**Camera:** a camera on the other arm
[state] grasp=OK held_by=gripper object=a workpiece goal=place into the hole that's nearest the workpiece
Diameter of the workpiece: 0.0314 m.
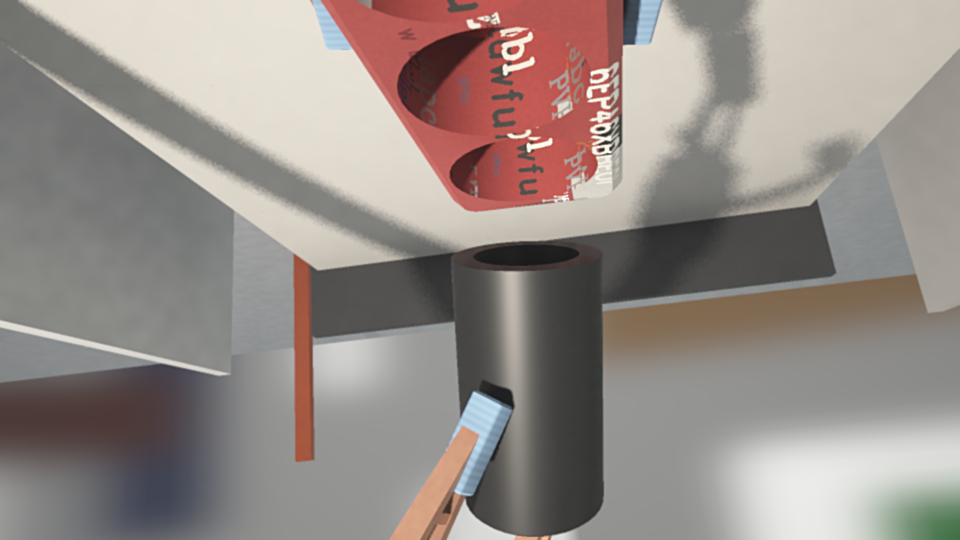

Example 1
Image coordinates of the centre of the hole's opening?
[523, 172]
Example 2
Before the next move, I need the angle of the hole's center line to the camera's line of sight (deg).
65.3 deg
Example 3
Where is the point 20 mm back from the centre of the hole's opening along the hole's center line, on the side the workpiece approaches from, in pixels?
[529, 261]
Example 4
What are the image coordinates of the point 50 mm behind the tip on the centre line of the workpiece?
[533, 471]
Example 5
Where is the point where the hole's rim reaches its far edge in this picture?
[525, 200]
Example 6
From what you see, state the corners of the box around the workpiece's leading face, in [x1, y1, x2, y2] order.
[451, 240, 601, 271]
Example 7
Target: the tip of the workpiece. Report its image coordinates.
[525, 254]
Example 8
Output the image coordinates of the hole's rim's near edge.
[521, 137]
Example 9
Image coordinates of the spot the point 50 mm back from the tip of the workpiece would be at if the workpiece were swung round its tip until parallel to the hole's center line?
[543, 509]
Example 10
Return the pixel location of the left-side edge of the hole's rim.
[450, 178]
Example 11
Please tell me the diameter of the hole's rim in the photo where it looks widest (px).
148 px
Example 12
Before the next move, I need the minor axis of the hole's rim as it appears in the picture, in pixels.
63 px
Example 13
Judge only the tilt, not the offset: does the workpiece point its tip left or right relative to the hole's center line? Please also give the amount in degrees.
right, 2.0 deg
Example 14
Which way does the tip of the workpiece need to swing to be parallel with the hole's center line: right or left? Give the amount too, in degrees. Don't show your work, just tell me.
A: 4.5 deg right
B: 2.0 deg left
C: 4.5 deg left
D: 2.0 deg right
B
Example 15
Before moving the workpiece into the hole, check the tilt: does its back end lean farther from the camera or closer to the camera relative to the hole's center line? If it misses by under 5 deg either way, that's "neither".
farther
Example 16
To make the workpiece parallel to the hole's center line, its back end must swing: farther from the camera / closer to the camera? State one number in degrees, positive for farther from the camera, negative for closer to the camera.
-29.0
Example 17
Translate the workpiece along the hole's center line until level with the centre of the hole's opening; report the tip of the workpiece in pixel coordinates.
[520, 175]
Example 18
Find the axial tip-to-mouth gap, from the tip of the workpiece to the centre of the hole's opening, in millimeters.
18.0 mm
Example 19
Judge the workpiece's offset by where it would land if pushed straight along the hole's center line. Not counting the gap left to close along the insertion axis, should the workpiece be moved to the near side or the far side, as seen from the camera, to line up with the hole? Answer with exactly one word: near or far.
near
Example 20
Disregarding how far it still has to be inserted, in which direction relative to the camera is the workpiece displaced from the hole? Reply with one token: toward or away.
away
